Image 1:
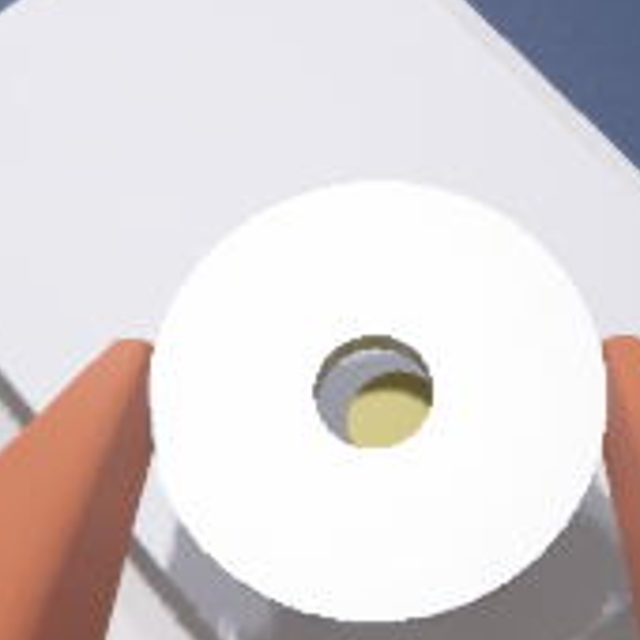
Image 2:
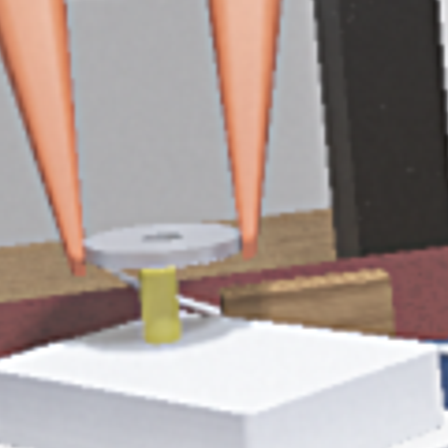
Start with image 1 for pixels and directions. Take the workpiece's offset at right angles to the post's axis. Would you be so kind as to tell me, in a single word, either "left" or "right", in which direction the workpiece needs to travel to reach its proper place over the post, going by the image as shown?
right
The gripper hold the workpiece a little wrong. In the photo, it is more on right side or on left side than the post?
Left side
